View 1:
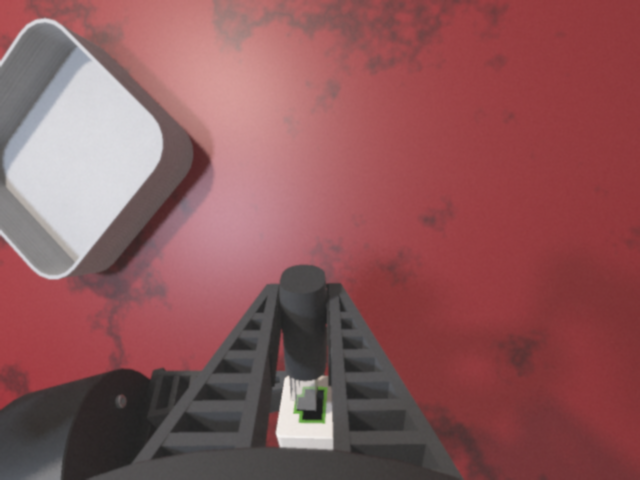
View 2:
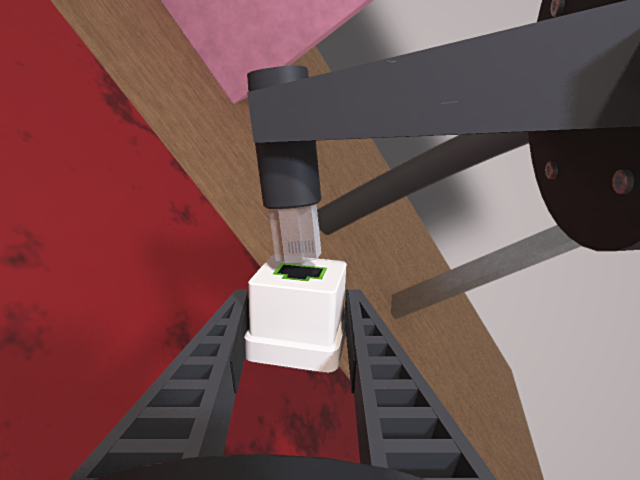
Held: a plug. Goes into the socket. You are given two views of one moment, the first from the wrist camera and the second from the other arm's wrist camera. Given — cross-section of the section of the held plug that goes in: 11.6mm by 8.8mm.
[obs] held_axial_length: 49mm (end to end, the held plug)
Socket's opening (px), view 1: (313, 404)
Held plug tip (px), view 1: (307, 396)
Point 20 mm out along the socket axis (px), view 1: (307, 369)
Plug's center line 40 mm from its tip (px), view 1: (303, 302)
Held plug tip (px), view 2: (298, 257)
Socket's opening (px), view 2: (300, 271)
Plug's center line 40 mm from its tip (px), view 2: (281, 107)
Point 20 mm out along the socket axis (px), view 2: (301, 202)
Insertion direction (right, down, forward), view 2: [-0.03, 0.95, 0.32]
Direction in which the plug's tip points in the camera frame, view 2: [0.10, 0.97, 0.24]
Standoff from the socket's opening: 5 mm
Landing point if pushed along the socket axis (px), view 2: (298, 273)
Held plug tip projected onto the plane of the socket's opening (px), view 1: (308, 403)
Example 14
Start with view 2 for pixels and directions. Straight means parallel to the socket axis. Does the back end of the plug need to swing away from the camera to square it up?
No
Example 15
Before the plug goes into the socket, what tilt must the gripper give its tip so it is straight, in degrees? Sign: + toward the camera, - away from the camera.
-5°
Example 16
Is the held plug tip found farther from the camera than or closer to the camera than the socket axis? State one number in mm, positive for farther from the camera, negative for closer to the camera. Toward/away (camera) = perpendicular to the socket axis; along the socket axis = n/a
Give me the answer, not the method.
-2
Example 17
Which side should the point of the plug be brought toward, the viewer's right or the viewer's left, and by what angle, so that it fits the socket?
The viewer's left, 7°
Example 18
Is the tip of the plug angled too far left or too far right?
Too far right
